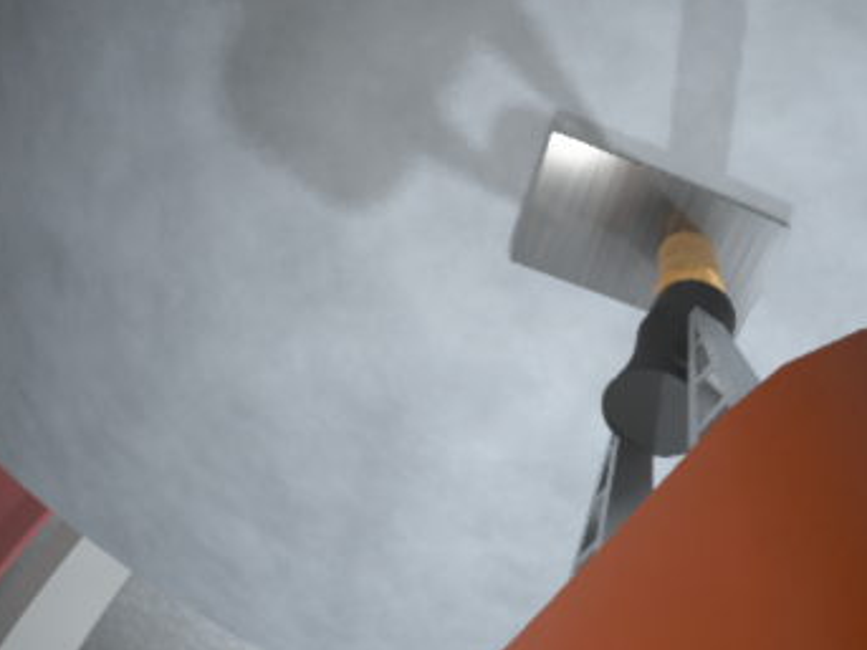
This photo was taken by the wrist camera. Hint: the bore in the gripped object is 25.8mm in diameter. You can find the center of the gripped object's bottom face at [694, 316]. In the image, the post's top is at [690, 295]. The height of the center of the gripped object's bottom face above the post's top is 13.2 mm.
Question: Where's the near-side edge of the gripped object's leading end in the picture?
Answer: [689, 278]

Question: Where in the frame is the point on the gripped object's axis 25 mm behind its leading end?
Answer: [677, 356]

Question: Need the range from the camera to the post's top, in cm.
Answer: 21.4 cm

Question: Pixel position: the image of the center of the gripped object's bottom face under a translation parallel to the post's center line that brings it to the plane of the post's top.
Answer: [692, 301]

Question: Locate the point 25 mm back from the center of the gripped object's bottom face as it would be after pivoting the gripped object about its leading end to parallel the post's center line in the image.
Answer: [697, 350]

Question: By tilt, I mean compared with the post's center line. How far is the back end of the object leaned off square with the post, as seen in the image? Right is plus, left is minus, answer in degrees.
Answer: -14°

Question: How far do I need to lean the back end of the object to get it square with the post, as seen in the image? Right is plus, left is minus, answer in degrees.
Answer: 14°

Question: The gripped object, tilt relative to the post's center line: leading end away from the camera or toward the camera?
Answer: toward

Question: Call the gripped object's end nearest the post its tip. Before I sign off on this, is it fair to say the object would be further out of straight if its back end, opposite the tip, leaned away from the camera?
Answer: Yes

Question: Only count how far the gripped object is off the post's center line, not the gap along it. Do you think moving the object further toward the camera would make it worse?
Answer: No

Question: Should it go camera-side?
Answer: Yes.
